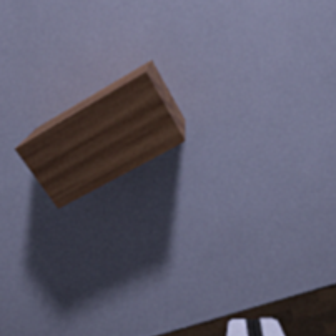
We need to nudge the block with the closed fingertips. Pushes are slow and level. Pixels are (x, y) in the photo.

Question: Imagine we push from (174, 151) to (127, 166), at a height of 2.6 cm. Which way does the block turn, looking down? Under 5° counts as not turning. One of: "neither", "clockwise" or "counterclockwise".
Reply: neither
